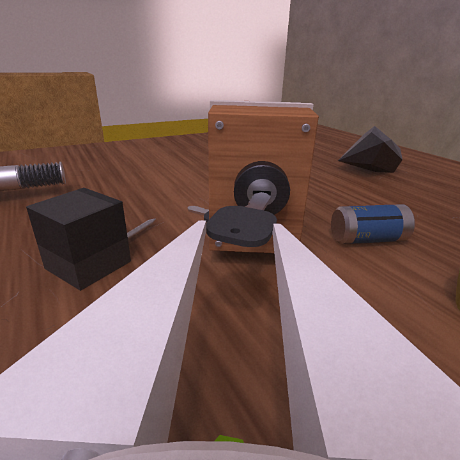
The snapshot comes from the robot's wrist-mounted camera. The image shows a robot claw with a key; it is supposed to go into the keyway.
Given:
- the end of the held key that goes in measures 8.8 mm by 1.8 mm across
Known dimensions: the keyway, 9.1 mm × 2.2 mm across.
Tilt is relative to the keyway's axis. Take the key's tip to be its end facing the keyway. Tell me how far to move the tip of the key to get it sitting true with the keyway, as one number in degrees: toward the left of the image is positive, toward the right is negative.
19°
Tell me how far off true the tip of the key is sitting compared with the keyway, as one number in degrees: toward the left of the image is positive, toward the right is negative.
-19°
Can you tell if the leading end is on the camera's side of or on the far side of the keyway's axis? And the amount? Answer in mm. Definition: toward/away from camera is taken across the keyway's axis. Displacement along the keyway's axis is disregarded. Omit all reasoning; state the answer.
Camera's side, 0.5 mm
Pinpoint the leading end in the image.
(263, 194)
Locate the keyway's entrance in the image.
(261, 192)
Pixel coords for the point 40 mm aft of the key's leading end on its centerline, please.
(235, 233)
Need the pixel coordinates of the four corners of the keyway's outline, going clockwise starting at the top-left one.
(252, 190), (271, 191), (270, 195), (252, 194)
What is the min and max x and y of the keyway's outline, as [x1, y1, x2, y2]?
[252, 190, 271, 195]
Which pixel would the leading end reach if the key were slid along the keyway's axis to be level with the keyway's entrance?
(263, 191)
